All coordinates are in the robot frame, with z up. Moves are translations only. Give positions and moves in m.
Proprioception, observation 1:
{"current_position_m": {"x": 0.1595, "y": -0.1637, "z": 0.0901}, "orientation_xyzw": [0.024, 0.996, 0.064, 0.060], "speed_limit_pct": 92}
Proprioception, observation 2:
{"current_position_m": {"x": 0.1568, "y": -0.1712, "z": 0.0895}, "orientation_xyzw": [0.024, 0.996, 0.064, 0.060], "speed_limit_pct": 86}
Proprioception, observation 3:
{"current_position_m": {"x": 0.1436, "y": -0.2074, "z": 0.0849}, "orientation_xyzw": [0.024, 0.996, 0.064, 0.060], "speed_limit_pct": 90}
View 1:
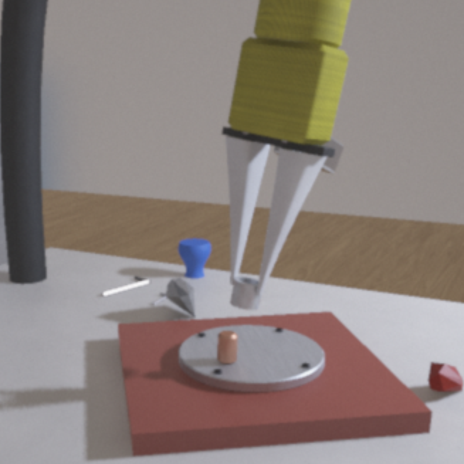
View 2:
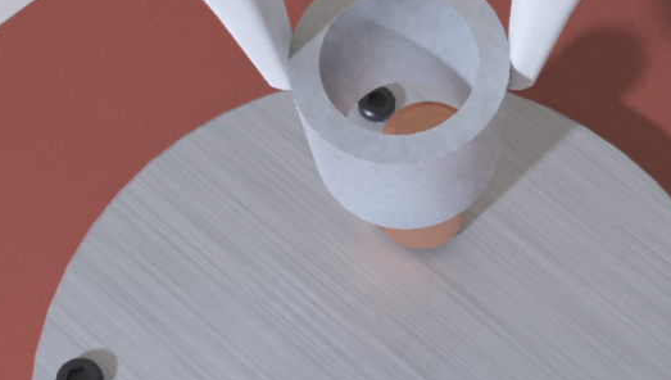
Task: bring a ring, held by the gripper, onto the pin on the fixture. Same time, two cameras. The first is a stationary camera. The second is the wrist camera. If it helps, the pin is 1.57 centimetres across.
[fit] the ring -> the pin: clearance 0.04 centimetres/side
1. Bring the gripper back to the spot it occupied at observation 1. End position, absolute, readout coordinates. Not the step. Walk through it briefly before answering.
Now at {"x": 0.1436, "y": -0.2074, "z": 0.0849}
Move by {"x": 0.0159, "y": 0.0437, "z": 0.0052}
x: 0.1436 + 0.0159 = 0.1595
y: -0.2074 + 0.0437 = -0.1637
z: 0.0849 + 0.0052 = 0.0901
So: {"x": 0.1595, "y": -0.1637, "z": 0.0901}
